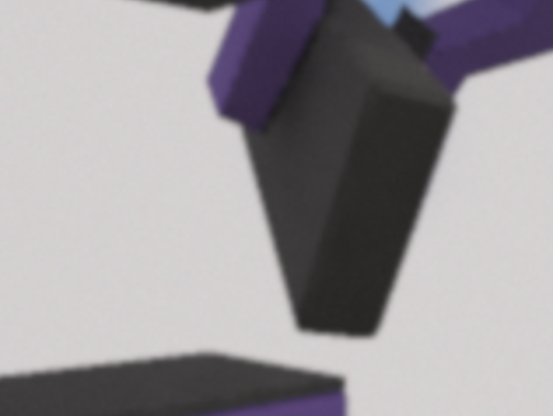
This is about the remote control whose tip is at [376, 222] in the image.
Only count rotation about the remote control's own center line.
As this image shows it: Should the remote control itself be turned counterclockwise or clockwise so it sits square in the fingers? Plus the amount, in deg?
Clockwise, 11.4 degrees
